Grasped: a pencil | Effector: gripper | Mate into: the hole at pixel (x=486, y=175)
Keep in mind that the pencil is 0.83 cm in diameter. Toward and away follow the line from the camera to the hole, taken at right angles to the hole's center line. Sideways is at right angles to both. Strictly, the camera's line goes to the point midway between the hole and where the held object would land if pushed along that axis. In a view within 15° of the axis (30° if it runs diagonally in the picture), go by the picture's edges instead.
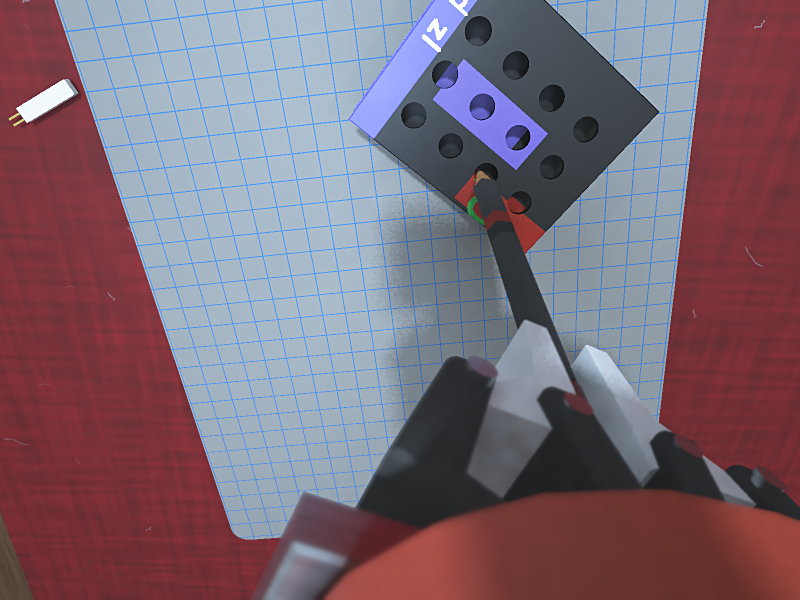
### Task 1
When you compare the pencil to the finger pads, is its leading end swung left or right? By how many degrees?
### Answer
Left, 4°
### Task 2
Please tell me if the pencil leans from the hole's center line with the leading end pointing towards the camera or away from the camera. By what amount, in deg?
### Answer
Towards, 7°
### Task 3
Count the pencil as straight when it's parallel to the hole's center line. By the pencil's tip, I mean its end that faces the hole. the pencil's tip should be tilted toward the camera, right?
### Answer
no
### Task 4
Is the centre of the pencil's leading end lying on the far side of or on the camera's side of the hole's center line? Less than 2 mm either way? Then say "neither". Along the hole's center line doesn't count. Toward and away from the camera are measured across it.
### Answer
Camera's side
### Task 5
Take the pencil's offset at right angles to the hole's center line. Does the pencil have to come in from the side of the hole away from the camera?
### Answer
No
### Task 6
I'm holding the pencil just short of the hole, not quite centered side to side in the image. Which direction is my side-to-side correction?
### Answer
Rightward.
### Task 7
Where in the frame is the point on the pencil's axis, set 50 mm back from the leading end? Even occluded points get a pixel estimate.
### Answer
x=502, y=236
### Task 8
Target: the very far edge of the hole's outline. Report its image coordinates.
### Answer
x=491, y=185
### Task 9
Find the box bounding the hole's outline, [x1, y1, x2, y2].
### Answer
[473, 162, 498, 187]
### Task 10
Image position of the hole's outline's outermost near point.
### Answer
x=480, y=164
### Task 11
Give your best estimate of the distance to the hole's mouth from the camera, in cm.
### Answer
21.5 cm
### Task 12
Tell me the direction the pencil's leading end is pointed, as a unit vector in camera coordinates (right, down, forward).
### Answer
[-0.02, -0.56, 0.83]
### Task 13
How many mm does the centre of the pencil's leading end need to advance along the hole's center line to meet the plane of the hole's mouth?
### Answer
11.5 mm
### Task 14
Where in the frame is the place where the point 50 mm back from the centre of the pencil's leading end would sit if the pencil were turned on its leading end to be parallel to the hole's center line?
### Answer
x=501, y=213
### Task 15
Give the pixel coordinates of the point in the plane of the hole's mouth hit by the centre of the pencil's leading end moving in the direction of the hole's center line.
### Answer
x=474, y=162
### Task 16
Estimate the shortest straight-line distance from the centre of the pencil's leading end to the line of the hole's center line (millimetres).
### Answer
6.3 mm
